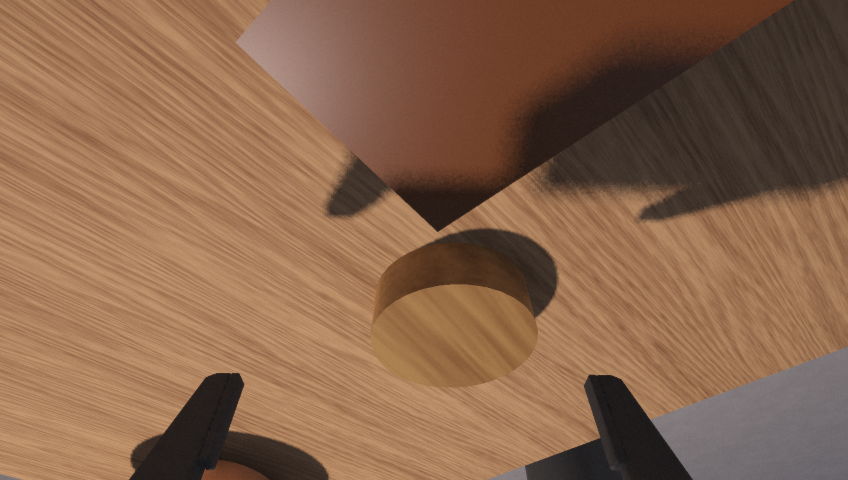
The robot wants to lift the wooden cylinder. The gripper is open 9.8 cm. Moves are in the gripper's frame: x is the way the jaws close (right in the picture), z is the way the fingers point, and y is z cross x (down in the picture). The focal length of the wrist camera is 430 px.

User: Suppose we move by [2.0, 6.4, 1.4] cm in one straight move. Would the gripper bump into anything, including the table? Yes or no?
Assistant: No

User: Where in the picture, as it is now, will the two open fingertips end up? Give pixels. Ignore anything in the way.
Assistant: [342, 435] and [582, 436]

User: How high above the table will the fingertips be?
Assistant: 4.1 cm
